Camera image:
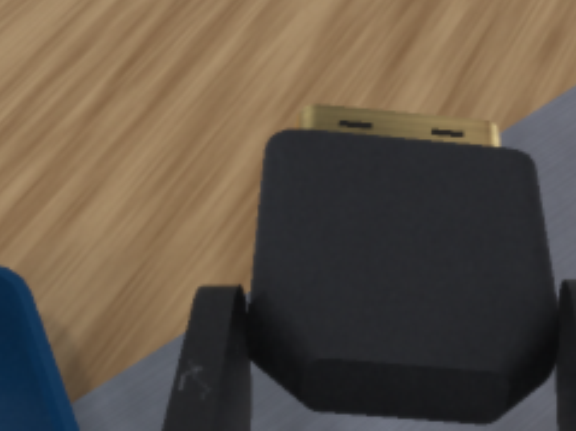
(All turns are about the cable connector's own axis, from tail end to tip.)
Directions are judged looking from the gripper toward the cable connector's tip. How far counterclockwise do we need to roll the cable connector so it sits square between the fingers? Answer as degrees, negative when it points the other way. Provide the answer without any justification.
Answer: 8

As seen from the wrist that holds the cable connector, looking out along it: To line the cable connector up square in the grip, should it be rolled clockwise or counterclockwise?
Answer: Counterclockwise

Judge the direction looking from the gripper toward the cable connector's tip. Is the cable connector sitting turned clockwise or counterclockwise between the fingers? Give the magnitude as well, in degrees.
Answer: 8° clockwise
